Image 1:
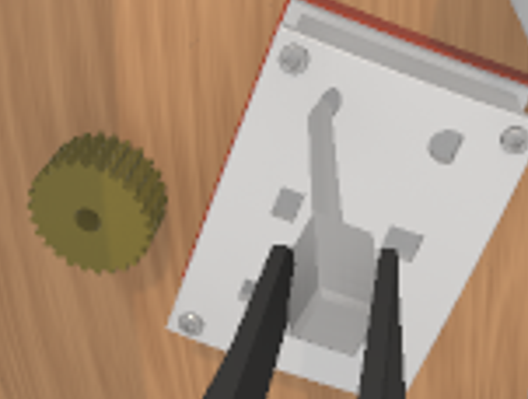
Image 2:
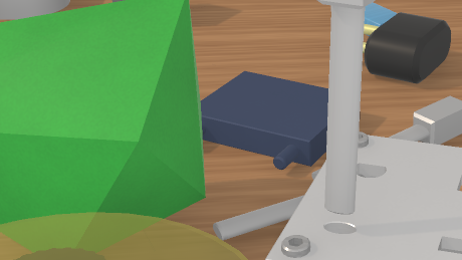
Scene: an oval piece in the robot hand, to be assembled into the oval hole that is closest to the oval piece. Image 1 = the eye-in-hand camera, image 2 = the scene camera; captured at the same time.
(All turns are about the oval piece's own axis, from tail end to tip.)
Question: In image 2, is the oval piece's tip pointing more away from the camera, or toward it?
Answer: away

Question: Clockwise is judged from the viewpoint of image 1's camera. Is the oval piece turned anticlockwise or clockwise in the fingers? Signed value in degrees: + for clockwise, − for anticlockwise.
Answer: 30

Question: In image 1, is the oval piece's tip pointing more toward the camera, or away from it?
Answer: away

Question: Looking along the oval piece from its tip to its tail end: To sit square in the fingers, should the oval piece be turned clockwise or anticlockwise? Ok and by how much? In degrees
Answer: clockwise, 30°

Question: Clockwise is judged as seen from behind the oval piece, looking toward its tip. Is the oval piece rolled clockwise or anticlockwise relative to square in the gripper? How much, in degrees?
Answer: clockwise, 30°
